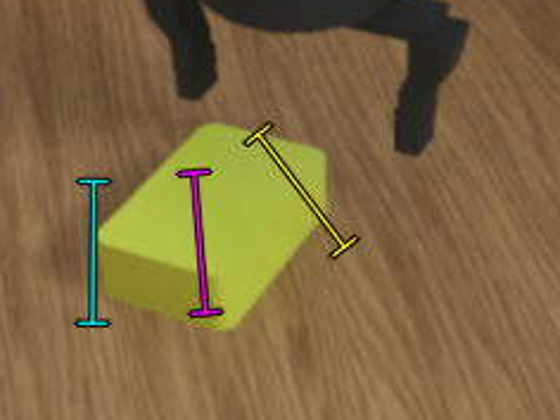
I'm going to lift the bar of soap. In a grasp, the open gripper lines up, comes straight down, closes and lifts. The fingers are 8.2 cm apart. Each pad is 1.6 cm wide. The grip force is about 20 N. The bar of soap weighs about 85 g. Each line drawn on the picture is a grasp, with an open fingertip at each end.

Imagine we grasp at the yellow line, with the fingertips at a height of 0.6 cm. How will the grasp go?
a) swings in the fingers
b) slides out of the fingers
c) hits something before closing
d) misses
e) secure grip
b
